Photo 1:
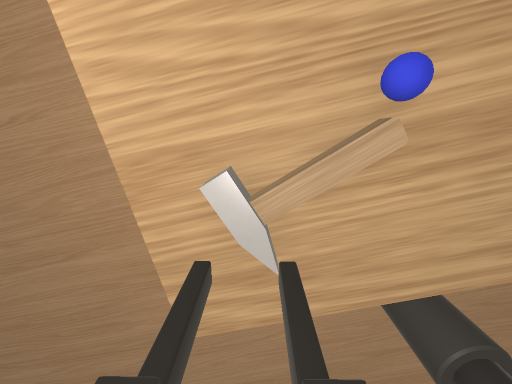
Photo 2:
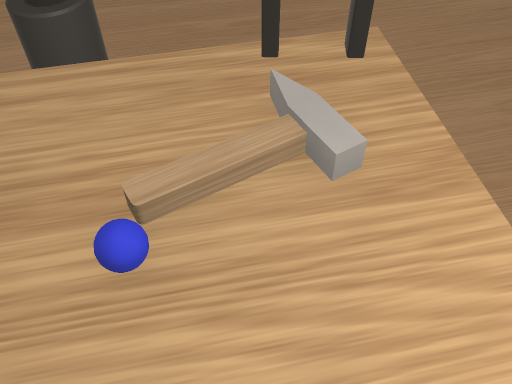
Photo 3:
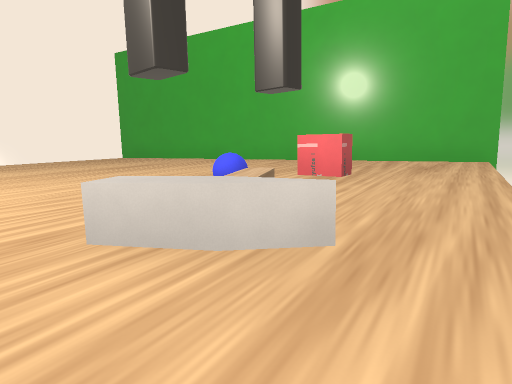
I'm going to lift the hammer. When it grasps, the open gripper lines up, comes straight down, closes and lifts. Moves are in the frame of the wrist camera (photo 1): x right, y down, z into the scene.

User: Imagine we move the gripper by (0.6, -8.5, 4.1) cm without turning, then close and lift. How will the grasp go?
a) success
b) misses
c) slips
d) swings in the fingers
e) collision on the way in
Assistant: e

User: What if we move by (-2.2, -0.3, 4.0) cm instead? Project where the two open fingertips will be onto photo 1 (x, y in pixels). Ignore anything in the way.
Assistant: (197, 253) and (251, 254)

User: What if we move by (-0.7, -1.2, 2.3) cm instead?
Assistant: (209, 248) and (268, 249)
